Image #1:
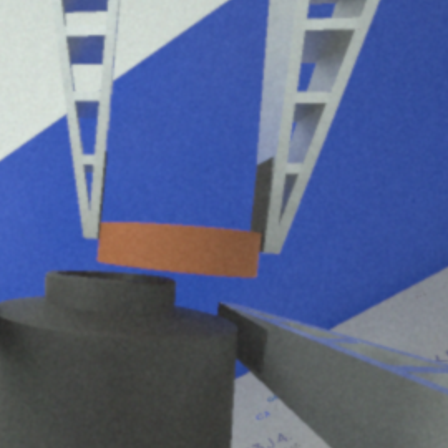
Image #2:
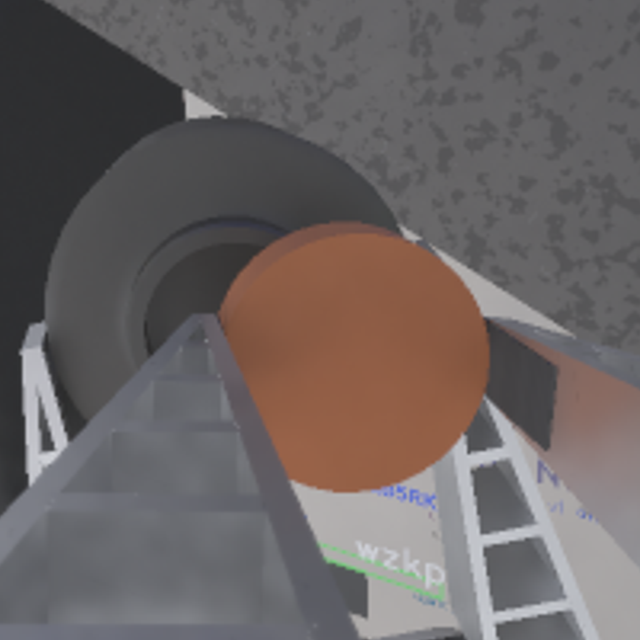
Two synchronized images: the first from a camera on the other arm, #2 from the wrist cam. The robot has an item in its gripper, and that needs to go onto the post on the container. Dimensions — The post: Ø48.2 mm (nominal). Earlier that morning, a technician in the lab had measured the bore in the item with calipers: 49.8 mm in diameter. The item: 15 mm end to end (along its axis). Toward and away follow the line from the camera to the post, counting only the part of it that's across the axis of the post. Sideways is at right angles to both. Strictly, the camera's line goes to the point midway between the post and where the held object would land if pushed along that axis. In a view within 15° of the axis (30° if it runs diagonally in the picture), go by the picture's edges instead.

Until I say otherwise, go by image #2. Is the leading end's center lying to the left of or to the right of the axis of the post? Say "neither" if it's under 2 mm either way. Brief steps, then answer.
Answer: Leading end at (338, 345), post at (233, 330)
Gap along the axis ≈ 3.9 mm
Pushed straight on, it lands at (335, 340)
Its miss has a component of 90.6 px to the right
Scale that way ≈ 4.57 px/mm
Offset = 90.6 / 4.57 = 19.8 mm
Final answer: Right
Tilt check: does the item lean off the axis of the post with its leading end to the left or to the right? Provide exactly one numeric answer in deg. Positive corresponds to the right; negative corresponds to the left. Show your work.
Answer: Leading end at (338, 345)
10 mm back along its center line: (349, 359)
If it were straight, that would be at (347, 359)
The difference has a component of 2.0 px to the right
At about 4.96 px/mm, that's 2.0 / 4.96 = 0.4 mm
Its tail end leans asin(0.4 / 10) = 2° that way, so its leading end points to the left
Final answer: -2
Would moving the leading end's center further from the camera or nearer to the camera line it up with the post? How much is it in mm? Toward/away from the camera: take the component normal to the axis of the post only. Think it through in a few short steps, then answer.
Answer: Image #2: leading end at (338, 345), post at (233, 330)
Image #1: leading end at (171, 268), post at (108, 275)
Let g be the gap along the axis, d the offset away from image #2's camera, and s the offset to the right in image #2
s ≈ 19.8 mm
In image #2 it looks 7.4 mm out along the axis: 0.28 g + 0.94 d - 0.18 s = 7.4
In image #1 it looks 3.8 mm out along the axis: 1.0 g - 0.06 d + 0.03 s = 3.8
Solving: g = 3.8 mm, d = 10.5 mm
Final answer: Nearer, 10.5 mm
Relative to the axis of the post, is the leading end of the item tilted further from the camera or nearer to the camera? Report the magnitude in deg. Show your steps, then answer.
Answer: Leading end at (338, 345)
10 mm back along its center line: (349, 359)
If it were straight, that would be at (347, 359)
The difference has a component of 0.8 px further from the camera
At about 4.68 px/mm, that's 0.8 / 4.68 = 0.2 mm
Its tail end leans asin(0.2 / 10) = 1° that way, so its leading end points nearer to the camera
Final answer: Nearer, 1°
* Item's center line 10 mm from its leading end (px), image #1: (174, 241)
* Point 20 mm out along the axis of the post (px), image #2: (239, 358)
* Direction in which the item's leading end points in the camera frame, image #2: [-0.02, -0.19, 0.98]
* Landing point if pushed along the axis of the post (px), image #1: (171, 279)
